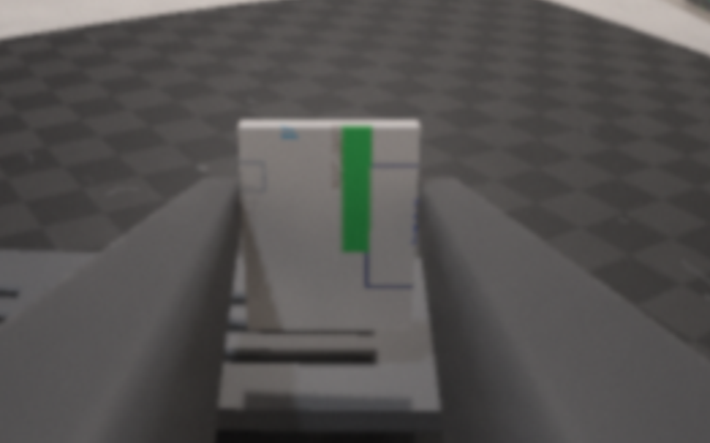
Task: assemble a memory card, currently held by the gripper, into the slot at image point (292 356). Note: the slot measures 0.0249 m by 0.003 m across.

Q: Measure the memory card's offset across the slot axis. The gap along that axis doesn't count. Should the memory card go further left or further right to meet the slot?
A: left
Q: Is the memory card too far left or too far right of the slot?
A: right
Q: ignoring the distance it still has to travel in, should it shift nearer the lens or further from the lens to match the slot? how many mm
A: further from the lens, 2 mm
